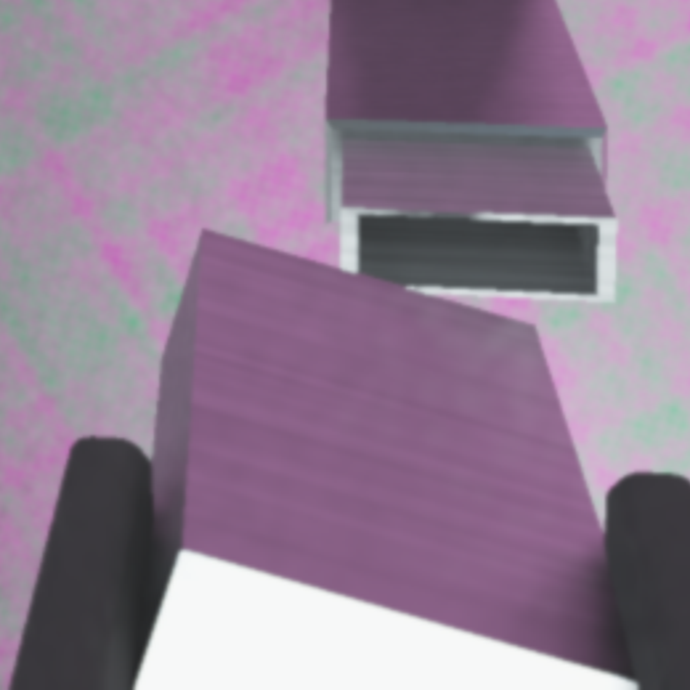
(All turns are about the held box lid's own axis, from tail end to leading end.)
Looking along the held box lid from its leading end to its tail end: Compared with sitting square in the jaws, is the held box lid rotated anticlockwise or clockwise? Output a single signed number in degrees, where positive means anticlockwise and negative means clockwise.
+17.3
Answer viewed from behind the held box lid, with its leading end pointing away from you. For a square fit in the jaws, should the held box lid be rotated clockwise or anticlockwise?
anticlockwise
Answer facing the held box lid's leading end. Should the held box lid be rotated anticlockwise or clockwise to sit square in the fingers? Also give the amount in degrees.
clockwise, 17.3 degrees
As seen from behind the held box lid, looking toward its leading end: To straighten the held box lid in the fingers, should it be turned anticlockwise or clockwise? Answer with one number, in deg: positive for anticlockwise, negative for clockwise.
+17.3
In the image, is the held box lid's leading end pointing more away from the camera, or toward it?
away
